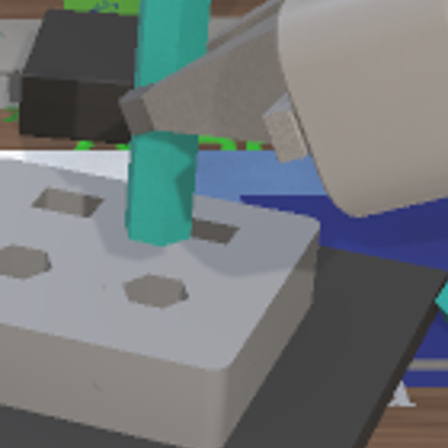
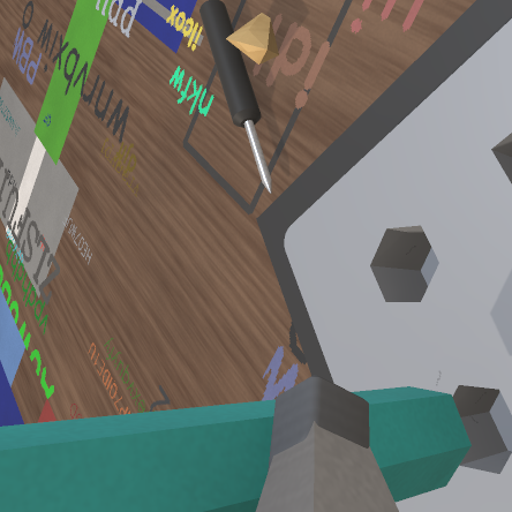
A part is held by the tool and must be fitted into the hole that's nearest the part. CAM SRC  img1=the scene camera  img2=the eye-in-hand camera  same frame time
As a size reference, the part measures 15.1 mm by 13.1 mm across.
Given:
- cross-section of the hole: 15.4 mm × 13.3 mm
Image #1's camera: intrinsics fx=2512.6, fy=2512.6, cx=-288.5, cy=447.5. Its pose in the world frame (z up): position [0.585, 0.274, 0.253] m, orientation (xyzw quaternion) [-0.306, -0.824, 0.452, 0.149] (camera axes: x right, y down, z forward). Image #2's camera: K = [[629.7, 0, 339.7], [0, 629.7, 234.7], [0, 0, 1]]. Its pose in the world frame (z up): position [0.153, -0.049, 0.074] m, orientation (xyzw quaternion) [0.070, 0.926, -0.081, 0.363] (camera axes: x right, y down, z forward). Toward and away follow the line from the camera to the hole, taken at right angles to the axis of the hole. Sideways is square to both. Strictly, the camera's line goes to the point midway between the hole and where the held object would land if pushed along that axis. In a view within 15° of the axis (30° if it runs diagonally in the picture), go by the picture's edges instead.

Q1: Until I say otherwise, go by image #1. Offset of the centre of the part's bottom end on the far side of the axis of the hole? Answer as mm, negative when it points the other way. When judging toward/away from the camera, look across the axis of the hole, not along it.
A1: 1

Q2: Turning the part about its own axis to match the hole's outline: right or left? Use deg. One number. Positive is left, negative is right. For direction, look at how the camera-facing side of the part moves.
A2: -3

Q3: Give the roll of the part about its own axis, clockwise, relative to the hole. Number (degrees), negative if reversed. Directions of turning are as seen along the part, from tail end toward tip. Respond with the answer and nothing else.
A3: 3

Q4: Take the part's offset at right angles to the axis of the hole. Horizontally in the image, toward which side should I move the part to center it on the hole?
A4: The right.

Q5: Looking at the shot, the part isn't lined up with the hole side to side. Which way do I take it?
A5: Right

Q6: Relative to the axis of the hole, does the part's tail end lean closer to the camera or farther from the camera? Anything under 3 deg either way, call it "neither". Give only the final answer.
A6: neither

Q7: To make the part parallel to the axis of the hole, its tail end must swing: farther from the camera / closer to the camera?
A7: closer

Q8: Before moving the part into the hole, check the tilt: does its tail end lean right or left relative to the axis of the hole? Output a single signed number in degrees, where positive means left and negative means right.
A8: 0
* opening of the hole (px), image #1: (155, 291)
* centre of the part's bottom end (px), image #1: (157, 231)
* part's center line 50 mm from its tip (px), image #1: (174, 12)
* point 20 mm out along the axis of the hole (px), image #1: (161, 209)
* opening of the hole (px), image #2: (478, 428)
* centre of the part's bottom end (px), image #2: (427, 434)
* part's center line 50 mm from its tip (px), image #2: (116, 497)
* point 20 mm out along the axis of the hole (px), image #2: (405, 445)
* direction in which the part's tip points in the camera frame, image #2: [0.67, 0.12, 0.74]
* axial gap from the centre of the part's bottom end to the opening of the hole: 14 mm
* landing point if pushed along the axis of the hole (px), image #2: (478, 423)
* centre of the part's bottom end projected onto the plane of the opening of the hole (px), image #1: (152, 289)
